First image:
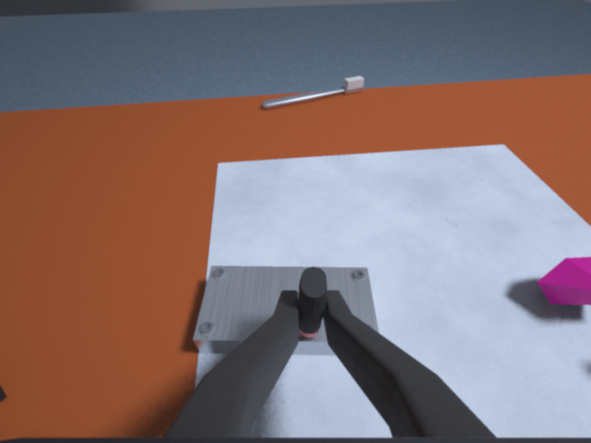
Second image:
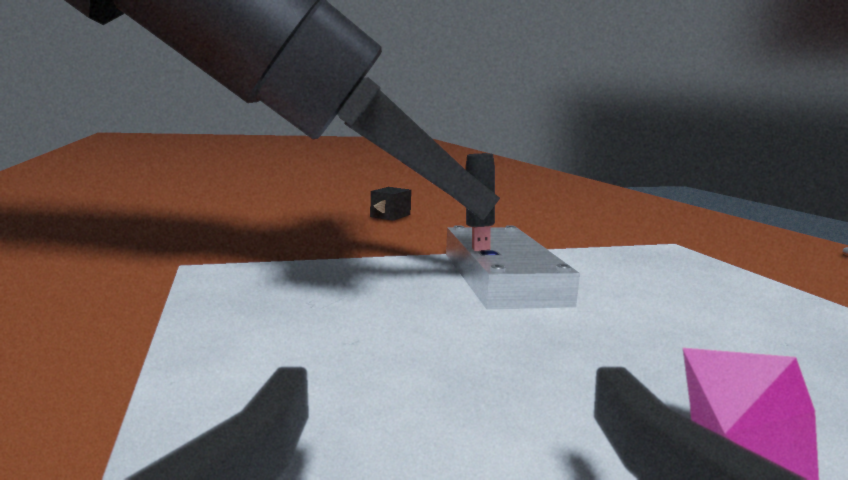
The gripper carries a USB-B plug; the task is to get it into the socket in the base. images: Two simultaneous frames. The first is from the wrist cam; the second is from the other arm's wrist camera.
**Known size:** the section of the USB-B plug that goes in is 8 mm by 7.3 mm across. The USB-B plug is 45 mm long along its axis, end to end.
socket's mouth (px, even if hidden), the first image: [308, 322]
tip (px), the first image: [307, 328]
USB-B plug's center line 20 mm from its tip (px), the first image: [310, 311]
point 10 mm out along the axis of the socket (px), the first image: [308, 311]
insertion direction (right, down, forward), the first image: [0.00, 0.69, 0.72]
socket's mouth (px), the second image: [488, 252]
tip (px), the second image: [480, 248]
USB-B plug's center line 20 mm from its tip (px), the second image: [480, 208]
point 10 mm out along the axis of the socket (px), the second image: [490, 232]
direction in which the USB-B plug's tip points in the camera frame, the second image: [0.03, 0.96, 0.28]
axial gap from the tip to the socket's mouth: 2 mm
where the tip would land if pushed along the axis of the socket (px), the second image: [480, 252]
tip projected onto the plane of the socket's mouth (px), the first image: [307, 330]
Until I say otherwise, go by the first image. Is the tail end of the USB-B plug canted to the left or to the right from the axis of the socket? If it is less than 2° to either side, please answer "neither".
neither
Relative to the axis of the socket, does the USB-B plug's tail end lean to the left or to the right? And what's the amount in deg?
1.4° right
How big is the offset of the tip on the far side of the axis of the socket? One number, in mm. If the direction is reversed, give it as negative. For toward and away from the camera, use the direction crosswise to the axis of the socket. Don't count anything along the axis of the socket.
-4
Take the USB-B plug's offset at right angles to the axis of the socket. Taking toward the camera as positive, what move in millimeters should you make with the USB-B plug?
-4 mm
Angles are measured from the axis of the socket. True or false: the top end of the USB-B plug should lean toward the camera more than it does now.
False
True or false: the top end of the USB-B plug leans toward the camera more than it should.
True
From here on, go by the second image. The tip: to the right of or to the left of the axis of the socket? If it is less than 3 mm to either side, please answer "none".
left
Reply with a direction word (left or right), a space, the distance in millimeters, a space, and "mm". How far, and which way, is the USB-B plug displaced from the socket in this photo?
left 4 mm
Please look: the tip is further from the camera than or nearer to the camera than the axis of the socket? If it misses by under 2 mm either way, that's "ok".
ok
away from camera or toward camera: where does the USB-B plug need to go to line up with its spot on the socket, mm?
away from camera, 1 mm
